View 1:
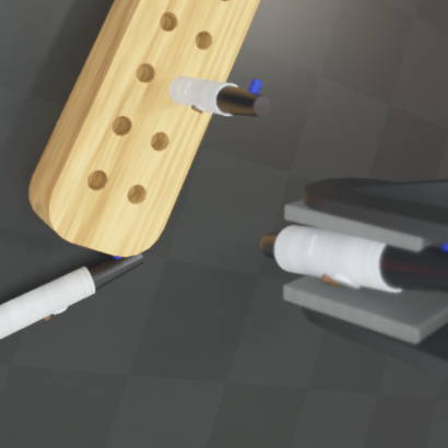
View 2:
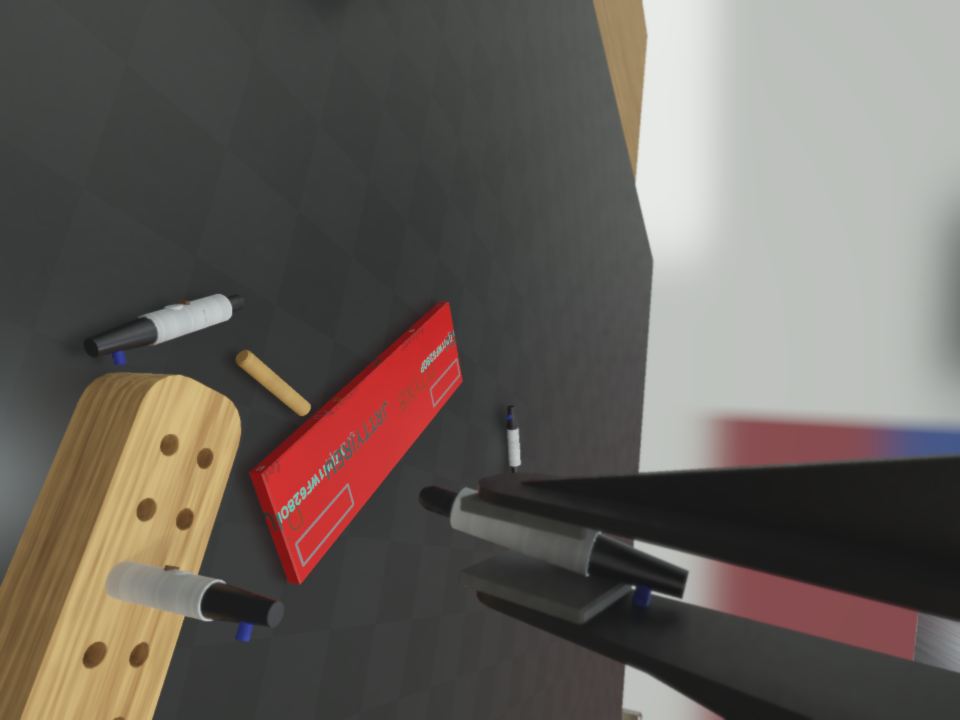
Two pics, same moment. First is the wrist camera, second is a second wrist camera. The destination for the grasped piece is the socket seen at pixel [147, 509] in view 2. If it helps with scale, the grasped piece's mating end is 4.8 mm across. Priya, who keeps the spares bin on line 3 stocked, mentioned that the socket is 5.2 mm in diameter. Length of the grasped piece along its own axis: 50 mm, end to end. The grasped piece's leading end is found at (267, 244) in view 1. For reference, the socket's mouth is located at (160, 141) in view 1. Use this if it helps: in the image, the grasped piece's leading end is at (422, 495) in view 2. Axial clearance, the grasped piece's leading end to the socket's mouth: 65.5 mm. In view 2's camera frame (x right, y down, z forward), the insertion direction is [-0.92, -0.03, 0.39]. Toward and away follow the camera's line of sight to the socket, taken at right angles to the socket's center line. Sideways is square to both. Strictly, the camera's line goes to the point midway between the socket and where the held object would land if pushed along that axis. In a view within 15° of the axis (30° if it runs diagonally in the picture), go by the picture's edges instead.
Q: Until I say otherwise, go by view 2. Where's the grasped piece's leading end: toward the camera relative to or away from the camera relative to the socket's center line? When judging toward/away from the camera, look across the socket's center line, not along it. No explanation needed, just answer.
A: Away
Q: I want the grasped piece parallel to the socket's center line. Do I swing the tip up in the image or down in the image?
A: Down
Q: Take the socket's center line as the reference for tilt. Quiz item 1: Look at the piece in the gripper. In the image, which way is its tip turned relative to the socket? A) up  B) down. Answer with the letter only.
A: A
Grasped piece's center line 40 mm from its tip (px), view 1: (426, 268)
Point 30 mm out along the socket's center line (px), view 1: (212, 160)
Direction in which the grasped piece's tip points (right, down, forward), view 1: [-0.59, 0.13, 0.80]
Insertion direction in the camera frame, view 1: [-0.57, -0.05, 0.82]
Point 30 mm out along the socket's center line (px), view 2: (252, 526)
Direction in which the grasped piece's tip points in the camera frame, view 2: [-0.89, -0.21, 0.40]
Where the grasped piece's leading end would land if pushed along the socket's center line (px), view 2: (172, 464)
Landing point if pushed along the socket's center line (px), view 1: (134, 177)
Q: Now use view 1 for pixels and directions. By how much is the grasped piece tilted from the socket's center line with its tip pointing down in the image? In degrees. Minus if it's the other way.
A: +10
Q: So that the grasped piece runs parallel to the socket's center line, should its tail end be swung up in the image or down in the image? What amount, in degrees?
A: Down, 10°
